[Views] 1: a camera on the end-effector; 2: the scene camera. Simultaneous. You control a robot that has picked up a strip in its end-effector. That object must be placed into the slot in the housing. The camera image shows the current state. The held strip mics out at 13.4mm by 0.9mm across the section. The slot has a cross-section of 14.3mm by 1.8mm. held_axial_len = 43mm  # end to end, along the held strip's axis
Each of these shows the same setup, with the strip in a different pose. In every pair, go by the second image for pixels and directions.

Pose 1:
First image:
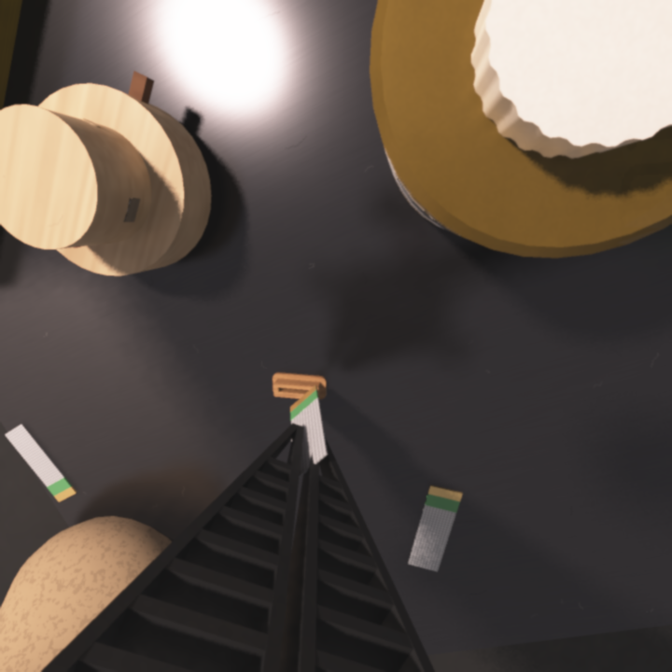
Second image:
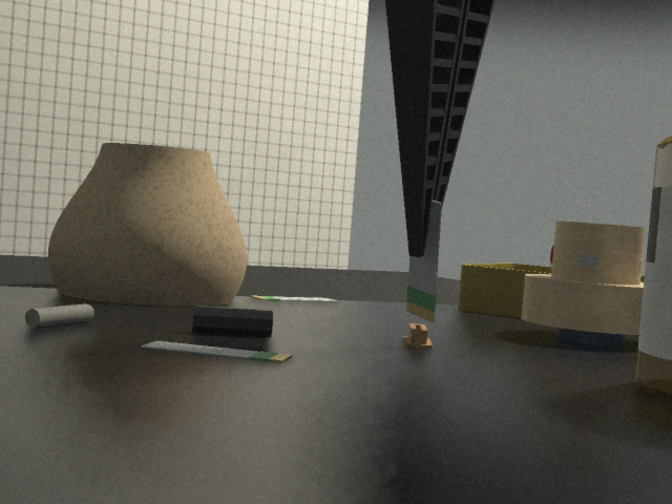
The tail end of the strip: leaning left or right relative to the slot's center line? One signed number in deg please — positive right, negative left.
-1
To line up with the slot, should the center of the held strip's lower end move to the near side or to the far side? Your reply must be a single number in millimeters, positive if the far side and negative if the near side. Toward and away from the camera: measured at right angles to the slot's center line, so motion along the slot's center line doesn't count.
4.1
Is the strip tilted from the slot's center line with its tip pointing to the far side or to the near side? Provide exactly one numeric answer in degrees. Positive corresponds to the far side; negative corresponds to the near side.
16

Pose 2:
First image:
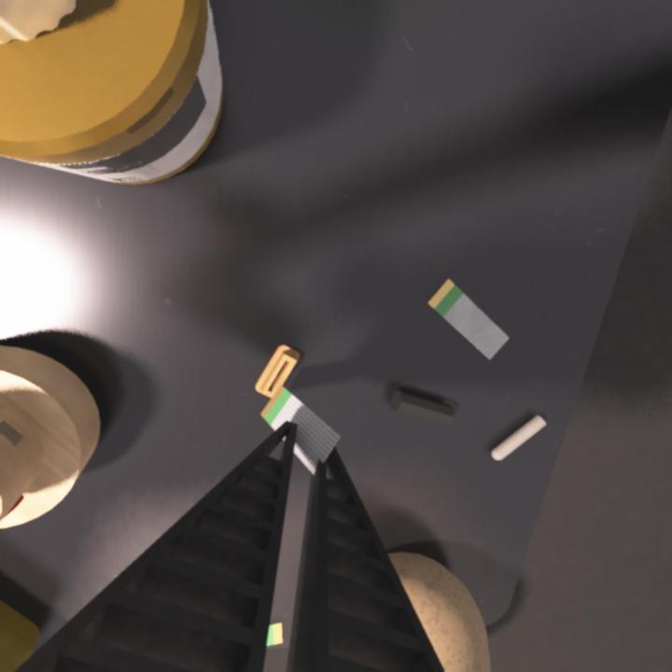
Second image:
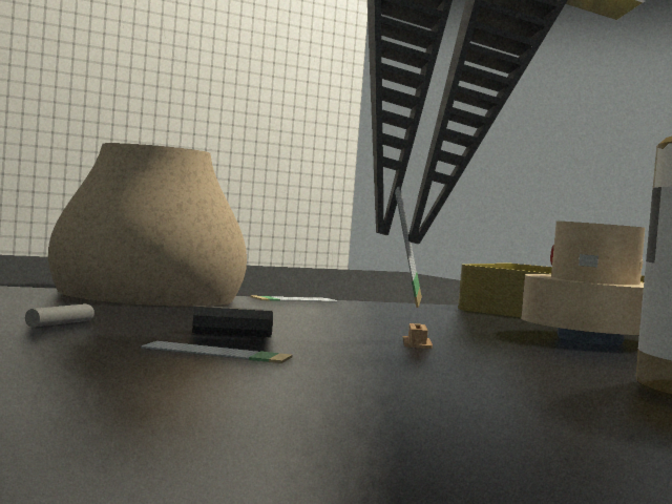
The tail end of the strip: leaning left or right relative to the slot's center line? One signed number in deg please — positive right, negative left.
-15
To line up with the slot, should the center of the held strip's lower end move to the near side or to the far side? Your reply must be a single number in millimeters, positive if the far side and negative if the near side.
-6.9
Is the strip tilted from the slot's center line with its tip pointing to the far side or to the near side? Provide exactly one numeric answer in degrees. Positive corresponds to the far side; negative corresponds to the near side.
11

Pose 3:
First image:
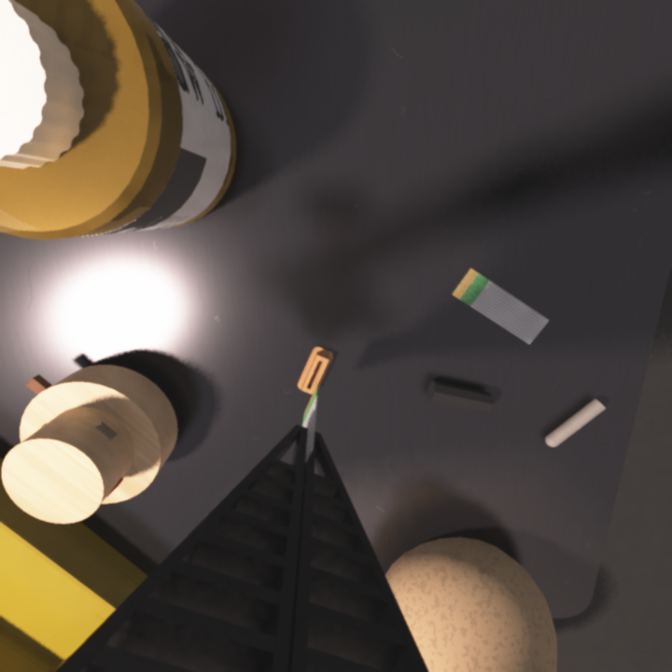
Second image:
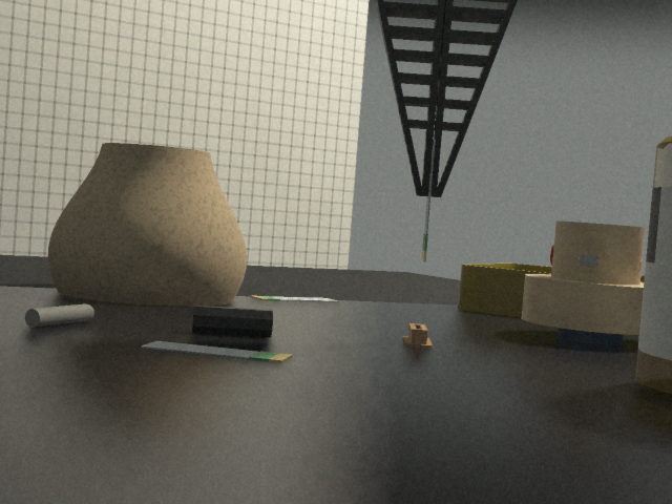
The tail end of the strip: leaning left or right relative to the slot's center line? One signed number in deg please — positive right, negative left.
0
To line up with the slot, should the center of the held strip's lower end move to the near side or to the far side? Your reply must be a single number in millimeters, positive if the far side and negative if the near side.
0.0
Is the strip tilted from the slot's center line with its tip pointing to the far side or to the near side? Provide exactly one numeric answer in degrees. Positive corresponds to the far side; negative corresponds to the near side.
0

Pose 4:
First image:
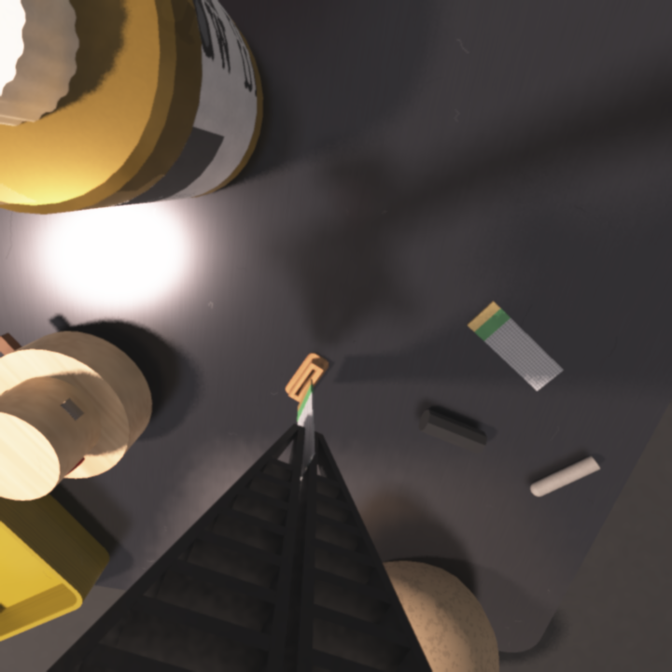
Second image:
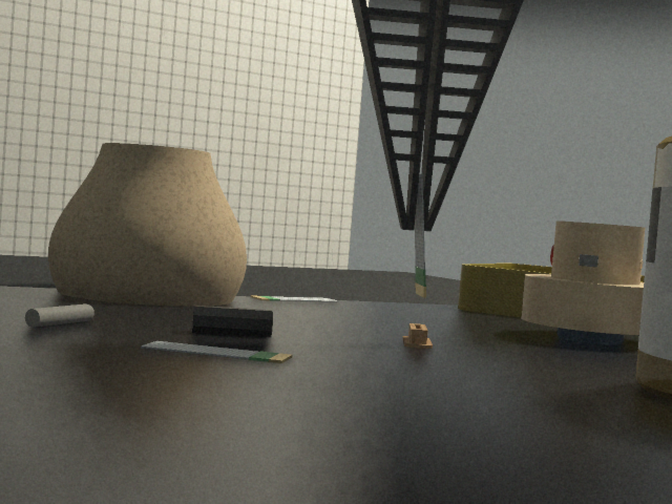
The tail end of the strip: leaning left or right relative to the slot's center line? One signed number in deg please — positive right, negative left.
-6
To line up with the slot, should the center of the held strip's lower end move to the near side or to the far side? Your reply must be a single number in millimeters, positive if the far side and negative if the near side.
2.1
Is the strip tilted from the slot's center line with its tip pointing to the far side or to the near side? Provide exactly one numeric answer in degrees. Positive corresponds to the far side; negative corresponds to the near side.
3
